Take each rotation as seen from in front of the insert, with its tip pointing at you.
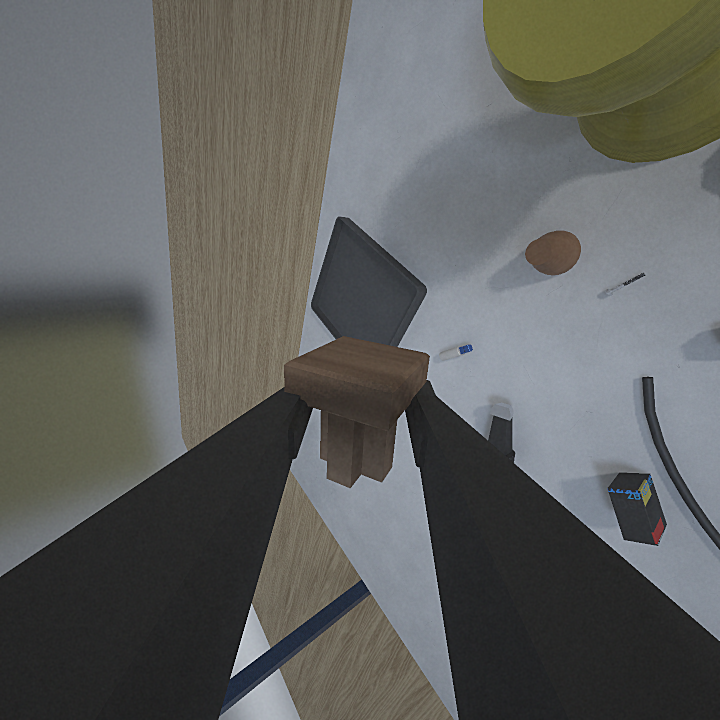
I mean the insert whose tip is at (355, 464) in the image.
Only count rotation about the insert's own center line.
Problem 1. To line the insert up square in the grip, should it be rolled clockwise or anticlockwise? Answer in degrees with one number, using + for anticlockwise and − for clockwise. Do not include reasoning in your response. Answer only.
-25
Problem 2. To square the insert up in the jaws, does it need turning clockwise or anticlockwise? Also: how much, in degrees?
clockwise, 25°
